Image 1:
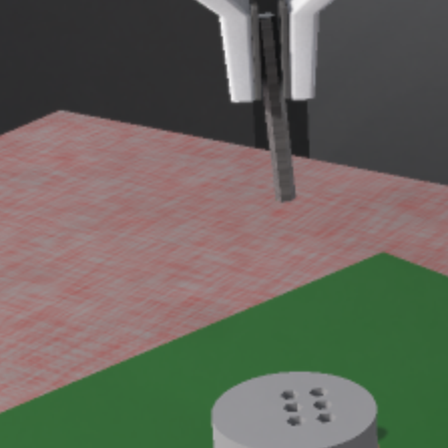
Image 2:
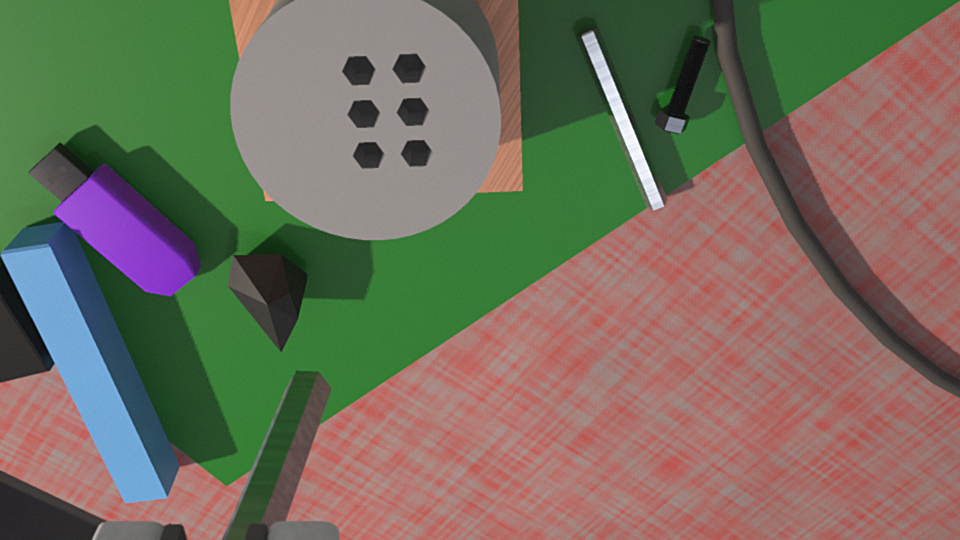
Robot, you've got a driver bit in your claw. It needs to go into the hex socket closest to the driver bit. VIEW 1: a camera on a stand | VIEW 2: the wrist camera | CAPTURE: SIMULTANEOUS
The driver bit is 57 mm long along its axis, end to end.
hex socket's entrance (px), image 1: [296, 420]
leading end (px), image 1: [286, 199]
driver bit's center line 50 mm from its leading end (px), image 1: [267, 38]
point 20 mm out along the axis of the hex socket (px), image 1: [293, 367]
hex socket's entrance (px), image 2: [368, 155]
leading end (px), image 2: [309, 386]
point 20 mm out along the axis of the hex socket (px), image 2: [358, 197]
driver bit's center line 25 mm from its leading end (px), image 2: [261, 510]
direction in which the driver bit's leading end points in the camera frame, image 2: [0.06, -0.47, 0.88]
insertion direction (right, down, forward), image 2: [0.00, -0.51, 0.86]
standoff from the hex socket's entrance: 78.8 mm
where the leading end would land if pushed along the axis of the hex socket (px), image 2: [368, 155]
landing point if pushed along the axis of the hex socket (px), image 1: [296, 420]
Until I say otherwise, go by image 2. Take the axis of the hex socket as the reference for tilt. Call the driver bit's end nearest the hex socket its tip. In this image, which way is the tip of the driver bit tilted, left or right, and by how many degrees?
Right, 4 degrees
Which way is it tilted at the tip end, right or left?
right
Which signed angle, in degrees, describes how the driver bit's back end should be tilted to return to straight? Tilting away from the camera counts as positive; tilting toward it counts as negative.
+2°
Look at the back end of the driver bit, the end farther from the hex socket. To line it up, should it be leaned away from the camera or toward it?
Away
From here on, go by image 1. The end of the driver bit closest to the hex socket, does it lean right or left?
It leans right.
